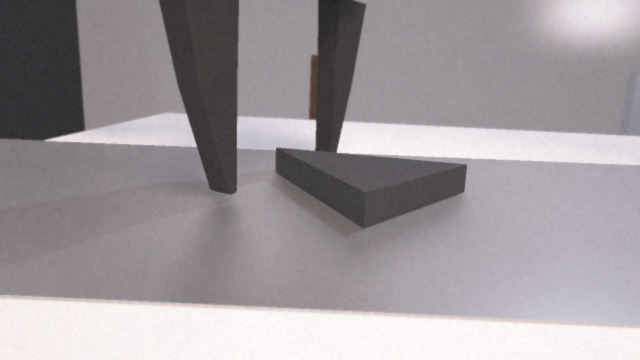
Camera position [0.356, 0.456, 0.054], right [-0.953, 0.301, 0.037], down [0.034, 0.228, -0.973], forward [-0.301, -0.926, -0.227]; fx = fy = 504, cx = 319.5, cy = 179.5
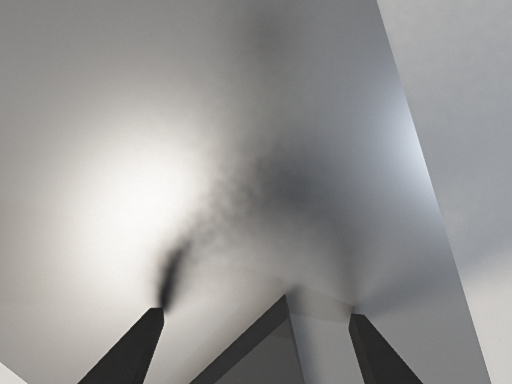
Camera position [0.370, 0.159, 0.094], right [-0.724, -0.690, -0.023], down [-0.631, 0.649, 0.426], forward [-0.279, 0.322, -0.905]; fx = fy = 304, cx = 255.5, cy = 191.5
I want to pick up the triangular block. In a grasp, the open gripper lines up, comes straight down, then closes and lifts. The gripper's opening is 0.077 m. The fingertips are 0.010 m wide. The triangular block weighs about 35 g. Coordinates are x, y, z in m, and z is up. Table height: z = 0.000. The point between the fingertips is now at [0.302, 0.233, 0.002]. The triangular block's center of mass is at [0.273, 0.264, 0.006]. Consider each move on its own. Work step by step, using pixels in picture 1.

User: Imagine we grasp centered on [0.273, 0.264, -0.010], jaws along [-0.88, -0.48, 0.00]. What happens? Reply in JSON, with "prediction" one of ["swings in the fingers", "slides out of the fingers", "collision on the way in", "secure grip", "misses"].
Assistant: Open fingertips: [298, 236] and [413, 201]
Their height above the table: -0.010 m
Way in: a finger hits the table at [407, 180].
Answer: {"prediction": "collision on the way in"}

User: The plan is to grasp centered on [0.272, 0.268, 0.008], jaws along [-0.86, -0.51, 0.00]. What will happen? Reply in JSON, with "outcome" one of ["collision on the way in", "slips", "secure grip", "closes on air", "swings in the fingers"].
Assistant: Open fingertips: [308, 194] and [420, 167]
Their height above the table: 0.008 m
Way in: clear.
The fingers overlap it by 0.005 m from their tips.
Width at the pads: 0.057 m
Once gripped, the pads press on it about 25° from head-on.
Weight: about 35 g
Center of mass: [365, 179], 0.004 m horizontally from the middle of where it's gripped
The pads can hold that.
Answer: {"outcome": "secure grip"}

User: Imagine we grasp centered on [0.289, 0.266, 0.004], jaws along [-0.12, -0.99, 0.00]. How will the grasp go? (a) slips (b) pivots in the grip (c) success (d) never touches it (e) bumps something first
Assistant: Open fingertips: [314, 167] and [353, 215]
Their height above the table: 0.004 m
Way in: a finger hits the triangular block at [367, 193].
Answer: e

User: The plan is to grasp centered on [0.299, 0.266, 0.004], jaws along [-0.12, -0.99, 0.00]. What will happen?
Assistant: Open fingertips: [294, 169] and [326, 218]
Their height above the table: 0.004 m
Way in: a finger hits the triangular block at [286, 151].
Answer: A finger hits the triangular block on the way in.
